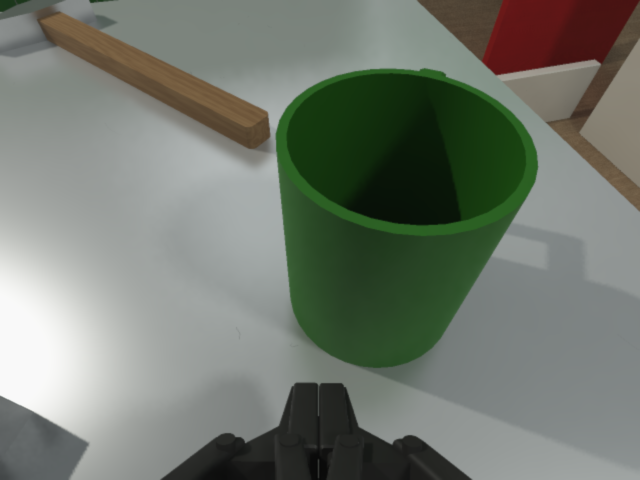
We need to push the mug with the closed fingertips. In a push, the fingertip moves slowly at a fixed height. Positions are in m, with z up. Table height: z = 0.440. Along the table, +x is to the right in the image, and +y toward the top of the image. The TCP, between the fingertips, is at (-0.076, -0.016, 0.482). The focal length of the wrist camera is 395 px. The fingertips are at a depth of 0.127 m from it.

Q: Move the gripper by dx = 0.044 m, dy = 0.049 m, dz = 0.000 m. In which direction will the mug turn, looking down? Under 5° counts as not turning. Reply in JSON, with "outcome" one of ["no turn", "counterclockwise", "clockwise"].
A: {"outcome": "counterclockwise"}

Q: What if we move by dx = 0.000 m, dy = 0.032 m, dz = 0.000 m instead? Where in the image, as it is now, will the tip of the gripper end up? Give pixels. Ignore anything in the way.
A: (318, 322)

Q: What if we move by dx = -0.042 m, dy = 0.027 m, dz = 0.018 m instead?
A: (191, 310)

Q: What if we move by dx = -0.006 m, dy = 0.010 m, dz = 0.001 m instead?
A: (299, 382)

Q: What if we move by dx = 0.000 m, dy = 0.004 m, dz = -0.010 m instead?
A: (318, 409)

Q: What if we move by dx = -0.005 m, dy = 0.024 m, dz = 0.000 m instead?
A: (304, 342)

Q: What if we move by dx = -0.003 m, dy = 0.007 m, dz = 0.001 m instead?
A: (309, 390)
